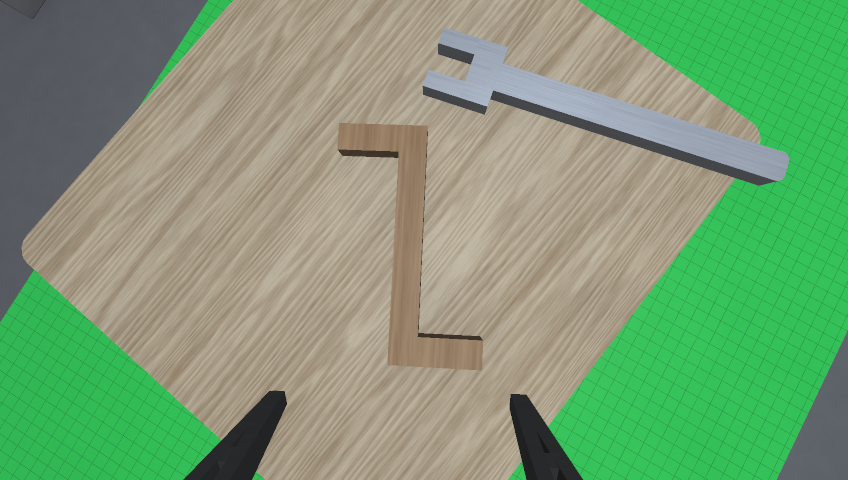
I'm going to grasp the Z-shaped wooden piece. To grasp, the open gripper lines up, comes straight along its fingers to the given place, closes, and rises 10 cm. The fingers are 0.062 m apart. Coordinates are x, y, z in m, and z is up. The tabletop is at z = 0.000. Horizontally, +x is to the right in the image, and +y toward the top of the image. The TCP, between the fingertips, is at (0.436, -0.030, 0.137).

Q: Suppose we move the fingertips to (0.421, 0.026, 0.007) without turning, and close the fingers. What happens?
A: It's held firmly, and lifts cleanly.

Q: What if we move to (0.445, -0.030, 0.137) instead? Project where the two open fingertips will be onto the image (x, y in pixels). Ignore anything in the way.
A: (316, 397) and (541, 401)

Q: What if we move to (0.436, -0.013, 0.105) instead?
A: (325, 316) and (489, 318)

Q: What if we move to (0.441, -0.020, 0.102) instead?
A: (340, 333) and (501, 334)

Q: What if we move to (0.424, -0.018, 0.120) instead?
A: (273, 339) and (459, 341)
